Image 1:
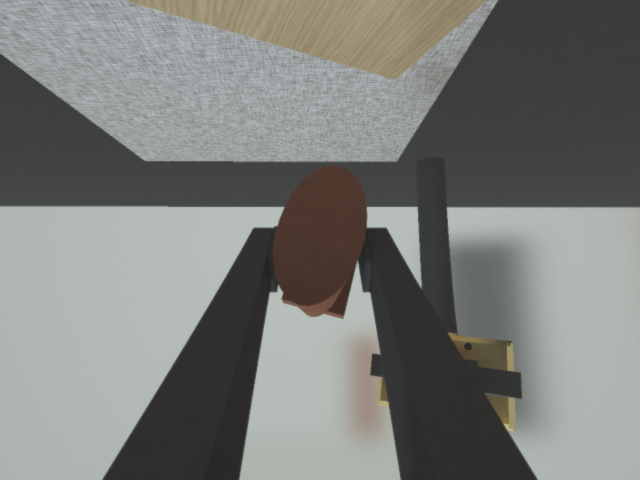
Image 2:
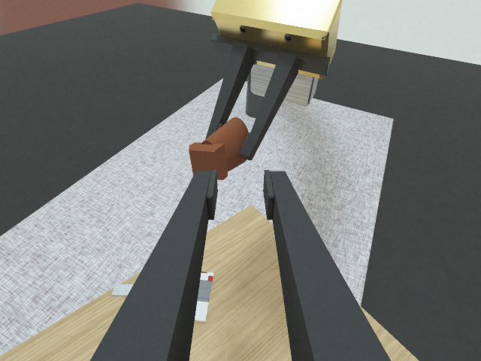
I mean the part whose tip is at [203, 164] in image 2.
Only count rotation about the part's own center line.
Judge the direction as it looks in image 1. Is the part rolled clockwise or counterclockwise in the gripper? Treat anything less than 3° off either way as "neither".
clockwise

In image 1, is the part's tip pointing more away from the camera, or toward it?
away
